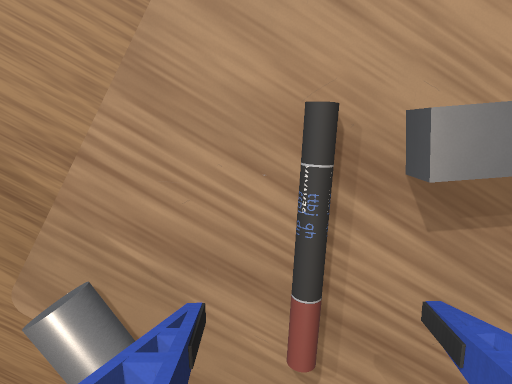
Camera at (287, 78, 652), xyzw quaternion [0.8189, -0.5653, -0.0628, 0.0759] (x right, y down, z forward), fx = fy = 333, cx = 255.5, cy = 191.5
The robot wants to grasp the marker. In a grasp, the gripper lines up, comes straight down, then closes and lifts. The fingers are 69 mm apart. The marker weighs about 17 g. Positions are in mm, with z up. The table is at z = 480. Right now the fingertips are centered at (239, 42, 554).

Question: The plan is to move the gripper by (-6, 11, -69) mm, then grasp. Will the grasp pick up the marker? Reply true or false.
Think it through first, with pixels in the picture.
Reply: Open fingertips: (203, 242) and (335, 240)
Their height above the table: 5 mm
Way in: clear.
The fingers overlap it by 11 mm from their tips.
Width at the pads: 15 mm
Once gripped, the pads press on it head-on.
Weight: about 17 g
Center of mass: (310, 243), 0 mm horizontally from the middle of where it's gripped
The pads can hold that.
Answer: true

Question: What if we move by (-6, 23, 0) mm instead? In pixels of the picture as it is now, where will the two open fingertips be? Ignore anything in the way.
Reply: (132, 304) and (347, 302)

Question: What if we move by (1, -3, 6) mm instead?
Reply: (212, 322) and (439, 320)

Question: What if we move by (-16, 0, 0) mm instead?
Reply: (191, 353) and (400, 352)
